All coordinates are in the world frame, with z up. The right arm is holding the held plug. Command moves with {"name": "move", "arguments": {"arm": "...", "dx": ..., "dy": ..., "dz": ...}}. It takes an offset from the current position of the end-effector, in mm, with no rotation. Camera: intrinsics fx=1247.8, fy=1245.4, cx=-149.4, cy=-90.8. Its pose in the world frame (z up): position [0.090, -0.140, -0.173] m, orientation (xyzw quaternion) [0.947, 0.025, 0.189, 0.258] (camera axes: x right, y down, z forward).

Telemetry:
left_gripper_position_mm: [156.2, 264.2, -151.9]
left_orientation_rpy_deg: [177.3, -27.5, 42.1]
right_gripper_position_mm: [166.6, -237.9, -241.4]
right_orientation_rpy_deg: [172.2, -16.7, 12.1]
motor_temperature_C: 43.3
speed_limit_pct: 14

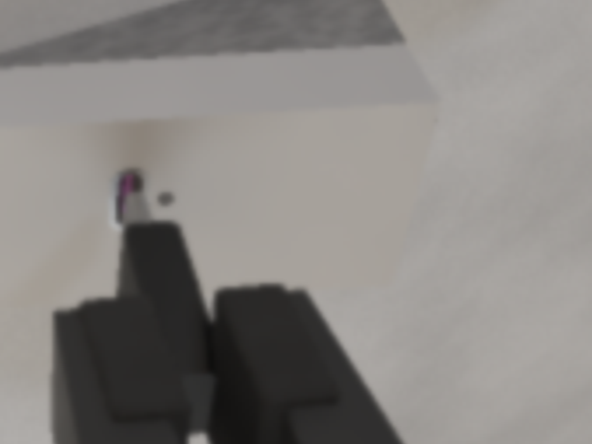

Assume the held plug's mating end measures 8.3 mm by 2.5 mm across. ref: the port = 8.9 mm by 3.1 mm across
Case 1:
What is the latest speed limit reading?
14%
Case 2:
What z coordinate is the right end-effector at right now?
-241.4
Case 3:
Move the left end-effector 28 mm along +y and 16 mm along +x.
{"name": "move", "arguments": {"arm": "left", "dx": 16.0, "dy": 28.0, "dz": 0.0}}
